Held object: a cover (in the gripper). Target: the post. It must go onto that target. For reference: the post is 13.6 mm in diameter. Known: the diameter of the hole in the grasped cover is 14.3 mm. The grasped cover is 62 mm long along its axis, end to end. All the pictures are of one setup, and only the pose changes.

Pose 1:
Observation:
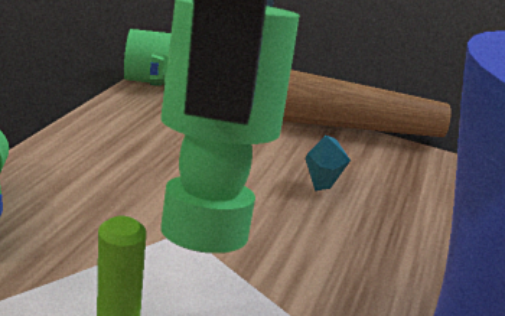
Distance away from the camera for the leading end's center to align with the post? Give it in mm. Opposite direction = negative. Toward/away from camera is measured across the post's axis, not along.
3.7
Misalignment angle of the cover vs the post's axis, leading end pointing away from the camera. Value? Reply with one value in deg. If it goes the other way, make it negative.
-11

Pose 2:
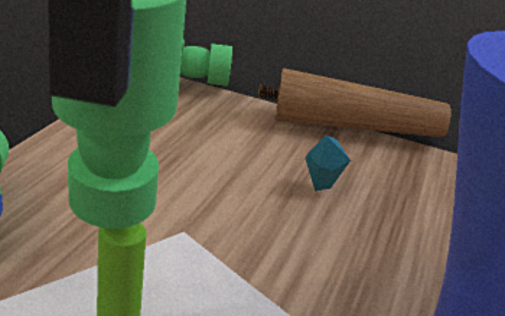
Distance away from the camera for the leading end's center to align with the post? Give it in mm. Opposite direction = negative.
-0.8
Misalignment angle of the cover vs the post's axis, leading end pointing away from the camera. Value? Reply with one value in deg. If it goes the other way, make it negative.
5

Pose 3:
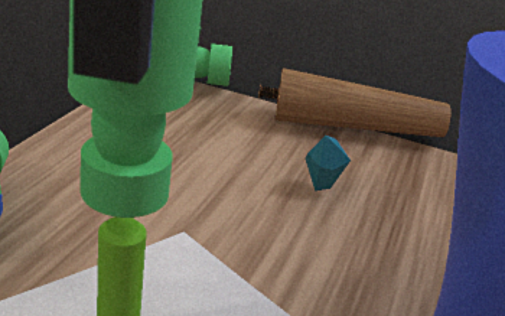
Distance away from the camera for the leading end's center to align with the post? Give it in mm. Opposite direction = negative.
0.0
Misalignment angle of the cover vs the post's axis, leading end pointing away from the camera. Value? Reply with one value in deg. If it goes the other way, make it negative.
0

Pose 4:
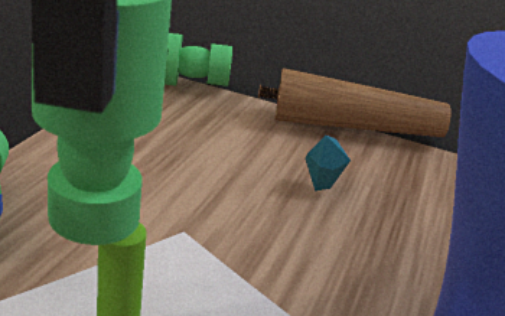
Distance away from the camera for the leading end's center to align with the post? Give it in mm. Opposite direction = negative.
8.0
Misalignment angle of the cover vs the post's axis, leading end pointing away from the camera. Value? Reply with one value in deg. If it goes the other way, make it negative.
0
